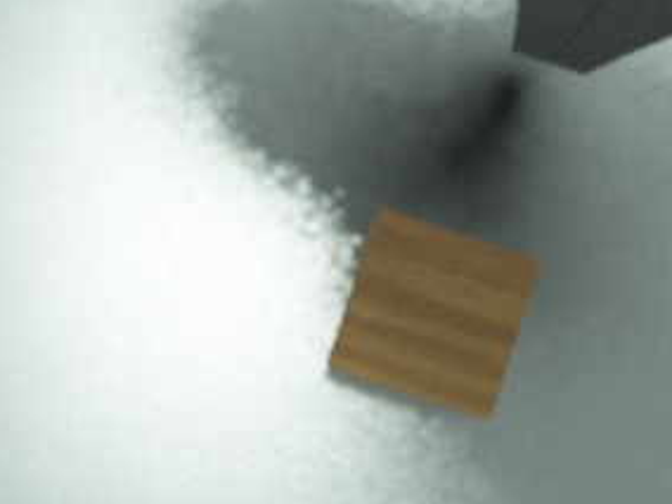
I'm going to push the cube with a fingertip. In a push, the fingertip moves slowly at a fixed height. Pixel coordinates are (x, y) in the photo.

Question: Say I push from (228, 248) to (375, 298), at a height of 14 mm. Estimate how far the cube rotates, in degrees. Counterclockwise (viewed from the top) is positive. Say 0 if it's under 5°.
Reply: 0
